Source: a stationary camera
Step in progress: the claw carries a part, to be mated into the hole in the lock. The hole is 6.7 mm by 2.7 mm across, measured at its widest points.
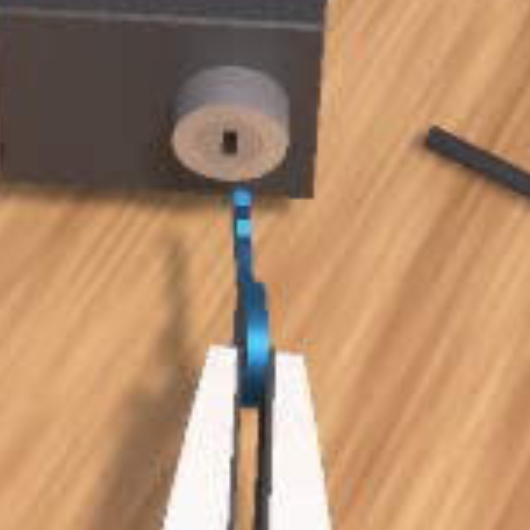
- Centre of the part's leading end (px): (239, 189)
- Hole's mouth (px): (229, 142)
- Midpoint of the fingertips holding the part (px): (252, 367)
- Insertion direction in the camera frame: [0.06, -0.66, 0.75]
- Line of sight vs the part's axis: 50°
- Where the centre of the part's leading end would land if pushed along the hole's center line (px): (242, 147)

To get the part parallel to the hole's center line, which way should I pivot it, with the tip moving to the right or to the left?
Right

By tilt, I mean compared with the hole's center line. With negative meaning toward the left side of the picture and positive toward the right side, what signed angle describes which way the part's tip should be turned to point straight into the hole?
+6°

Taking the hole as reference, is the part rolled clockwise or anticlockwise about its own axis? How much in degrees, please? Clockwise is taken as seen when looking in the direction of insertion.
Unclear from this view: somewhere between 10° clockwise and 25° anticlockwise. I'd look again from closer, or from another side.

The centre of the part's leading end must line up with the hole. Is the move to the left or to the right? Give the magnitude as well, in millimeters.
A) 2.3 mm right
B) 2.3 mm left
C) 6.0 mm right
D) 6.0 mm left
B

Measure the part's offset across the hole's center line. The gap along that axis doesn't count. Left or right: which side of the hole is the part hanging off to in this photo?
right

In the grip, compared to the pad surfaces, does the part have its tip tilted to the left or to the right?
Left
